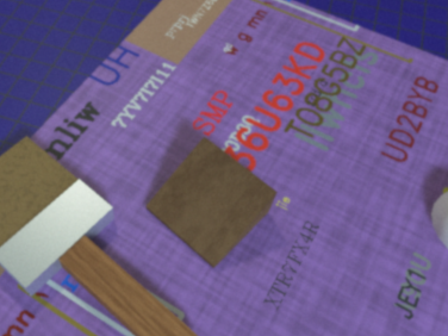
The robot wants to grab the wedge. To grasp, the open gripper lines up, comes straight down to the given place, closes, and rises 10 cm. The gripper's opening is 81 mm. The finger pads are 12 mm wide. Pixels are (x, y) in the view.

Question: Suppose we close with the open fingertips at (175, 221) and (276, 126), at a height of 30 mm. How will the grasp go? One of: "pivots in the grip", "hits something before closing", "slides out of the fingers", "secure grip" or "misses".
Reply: misses
